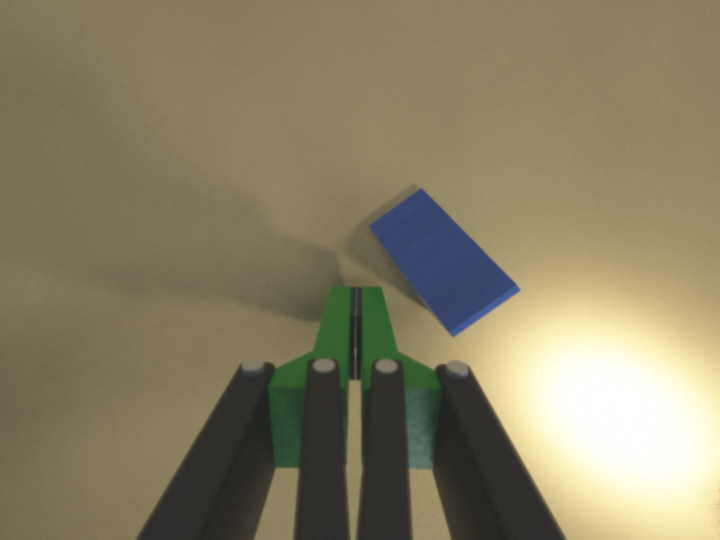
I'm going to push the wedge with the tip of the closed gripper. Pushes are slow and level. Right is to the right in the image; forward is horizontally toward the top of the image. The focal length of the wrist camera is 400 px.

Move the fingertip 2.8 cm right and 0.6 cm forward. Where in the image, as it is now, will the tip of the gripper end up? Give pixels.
(440, 297)

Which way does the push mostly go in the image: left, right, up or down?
right

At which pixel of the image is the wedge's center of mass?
(440, 266)

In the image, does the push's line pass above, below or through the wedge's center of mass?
Below it

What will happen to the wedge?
It slides, and turns counterclockwise by about 20° (seen from above).

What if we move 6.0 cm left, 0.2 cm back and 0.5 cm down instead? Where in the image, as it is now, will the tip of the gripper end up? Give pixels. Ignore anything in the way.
(182, 319)

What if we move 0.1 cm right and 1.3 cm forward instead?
(358, 280)

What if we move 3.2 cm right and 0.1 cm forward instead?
(450, 313)

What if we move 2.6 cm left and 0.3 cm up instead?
(277, 319)

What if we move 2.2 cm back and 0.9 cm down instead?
(356, 370)

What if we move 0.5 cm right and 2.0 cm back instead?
(371, 373)
